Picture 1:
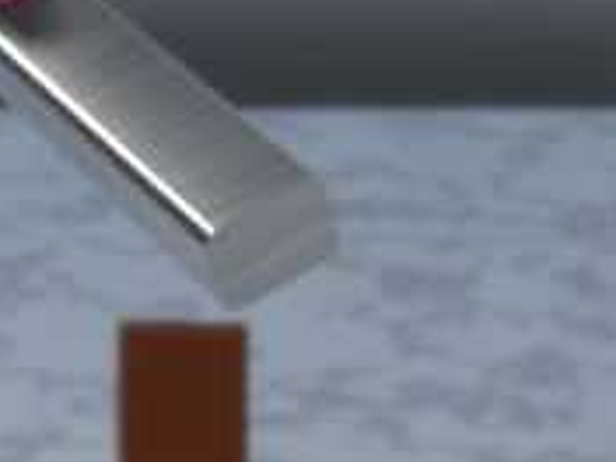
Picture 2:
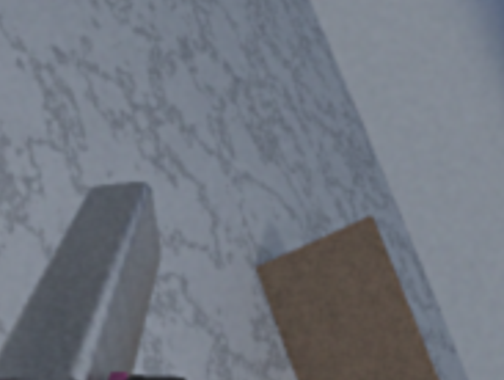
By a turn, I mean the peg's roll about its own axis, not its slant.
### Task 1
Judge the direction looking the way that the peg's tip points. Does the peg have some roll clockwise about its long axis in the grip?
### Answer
no
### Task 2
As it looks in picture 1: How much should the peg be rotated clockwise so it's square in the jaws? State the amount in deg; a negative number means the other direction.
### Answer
-7
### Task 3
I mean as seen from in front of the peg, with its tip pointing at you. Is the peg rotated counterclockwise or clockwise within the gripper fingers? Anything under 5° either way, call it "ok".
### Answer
clockwise
